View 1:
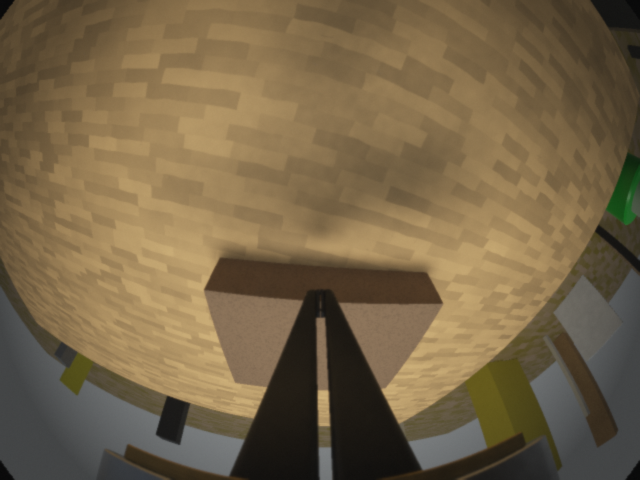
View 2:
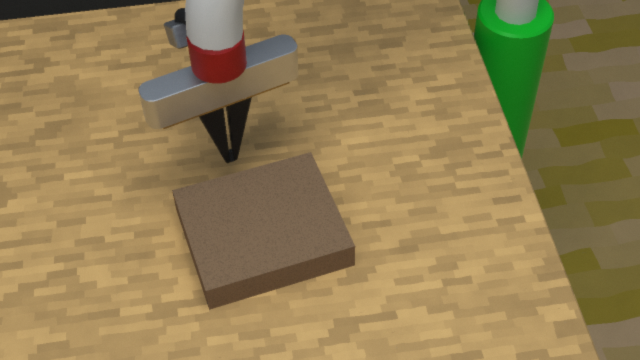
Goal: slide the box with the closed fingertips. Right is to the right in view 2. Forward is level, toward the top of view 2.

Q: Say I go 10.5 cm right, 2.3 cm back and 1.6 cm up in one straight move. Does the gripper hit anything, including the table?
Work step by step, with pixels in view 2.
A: Path of the gripper's tip: (231, 160) to (335, 166)
Height above the table: 3.7 cm to 5.3 cm
Nothing is in the way.
Answer: No.
